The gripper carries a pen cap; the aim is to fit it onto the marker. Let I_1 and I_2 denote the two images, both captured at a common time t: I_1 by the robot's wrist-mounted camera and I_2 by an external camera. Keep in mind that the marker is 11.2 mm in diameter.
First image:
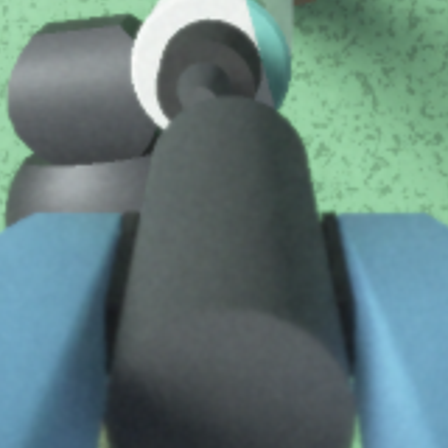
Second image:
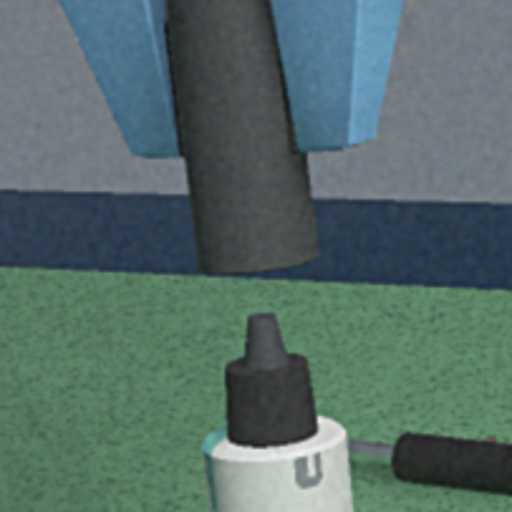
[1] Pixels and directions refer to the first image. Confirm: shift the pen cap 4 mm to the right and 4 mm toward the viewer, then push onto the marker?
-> No. That move goes the wrong way. Tilt the pen cap's back end 4 degrees to the left, pivoting on its leading end. Move the pen cap 4 mm to the left and 4 mm toward the viewer. Then push it straight on.
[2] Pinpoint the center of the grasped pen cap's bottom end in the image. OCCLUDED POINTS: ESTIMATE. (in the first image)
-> x=230, y=170
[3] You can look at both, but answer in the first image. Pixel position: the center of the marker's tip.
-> x=199, y=104
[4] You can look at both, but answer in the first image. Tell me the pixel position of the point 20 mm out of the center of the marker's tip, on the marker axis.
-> x=179, y=167
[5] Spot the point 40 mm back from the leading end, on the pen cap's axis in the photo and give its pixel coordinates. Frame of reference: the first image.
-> x=230, y=405
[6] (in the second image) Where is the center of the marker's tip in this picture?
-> x=261, y=315
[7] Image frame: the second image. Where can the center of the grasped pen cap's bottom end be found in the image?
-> x=258, y=263
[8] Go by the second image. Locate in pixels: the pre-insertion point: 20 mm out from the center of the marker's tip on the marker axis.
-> x=245, y=151
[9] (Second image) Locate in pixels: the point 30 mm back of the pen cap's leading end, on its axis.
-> x=229, y=16
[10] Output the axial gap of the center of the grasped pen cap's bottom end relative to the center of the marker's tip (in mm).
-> 5 mm
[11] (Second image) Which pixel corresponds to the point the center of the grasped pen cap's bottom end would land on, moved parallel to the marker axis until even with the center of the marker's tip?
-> x=262, y=304
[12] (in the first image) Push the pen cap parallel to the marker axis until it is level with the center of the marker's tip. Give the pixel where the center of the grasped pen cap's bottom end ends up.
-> x=232, y=155
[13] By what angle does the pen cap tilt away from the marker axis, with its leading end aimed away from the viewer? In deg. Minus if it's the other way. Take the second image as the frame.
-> -4
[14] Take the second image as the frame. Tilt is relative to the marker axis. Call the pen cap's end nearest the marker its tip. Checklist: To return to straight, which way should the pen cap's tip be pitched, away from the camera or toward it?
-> The tip should be pitched 4° away from the camera.
